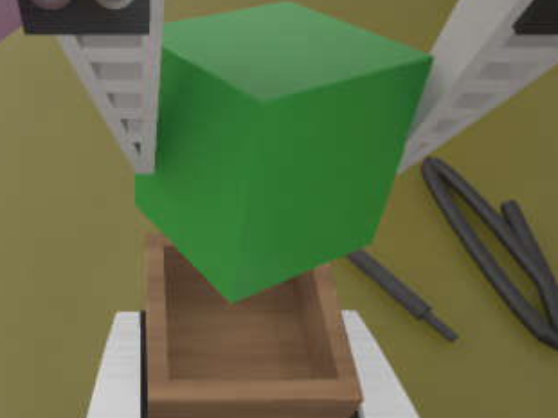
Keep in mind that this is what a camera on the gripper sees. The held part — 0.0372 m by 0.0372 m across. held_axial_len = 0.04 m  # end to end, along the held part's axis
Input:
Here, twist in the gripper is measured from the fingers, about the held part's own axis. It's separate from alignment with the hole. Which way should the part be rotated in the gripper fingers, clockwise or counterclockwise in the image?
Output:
Clockwise
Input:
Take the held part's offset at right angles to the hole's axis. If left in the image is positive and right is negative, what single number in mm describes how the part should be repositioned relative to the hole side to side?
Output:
-4 mm
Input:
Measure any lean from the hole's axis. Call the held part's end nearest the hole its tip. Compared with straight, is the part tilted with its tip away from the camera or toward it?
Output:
It's tilted with its tip toward the camera.
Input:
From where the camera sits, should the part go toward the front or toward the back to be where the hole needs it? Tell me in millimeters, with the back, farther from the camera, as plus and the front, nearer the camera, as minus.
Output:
-6 mm
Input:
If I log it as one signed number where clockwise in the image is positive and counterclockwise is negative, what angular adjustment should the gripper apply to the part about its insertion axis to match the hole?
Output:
29°
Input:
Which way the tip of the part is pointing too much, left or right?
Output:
It points too much to the right.
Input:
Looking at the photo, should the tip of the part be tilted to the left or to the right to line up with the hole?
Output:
To the left.
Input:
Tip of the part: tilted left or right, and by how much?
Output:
Right by 4°
